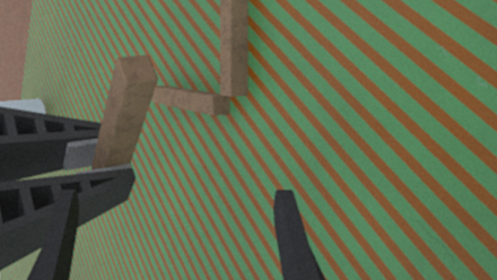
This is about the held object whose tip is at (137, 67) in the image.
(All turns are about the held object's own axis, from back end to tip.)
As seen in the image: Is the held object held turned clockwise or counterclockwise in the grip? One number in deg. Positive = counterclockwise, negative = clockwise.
0.0

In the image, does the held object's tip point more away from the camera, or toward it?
Toward

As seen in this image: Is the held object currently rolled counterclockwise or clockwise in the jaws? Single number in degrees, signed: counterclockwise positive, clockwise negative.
0.0
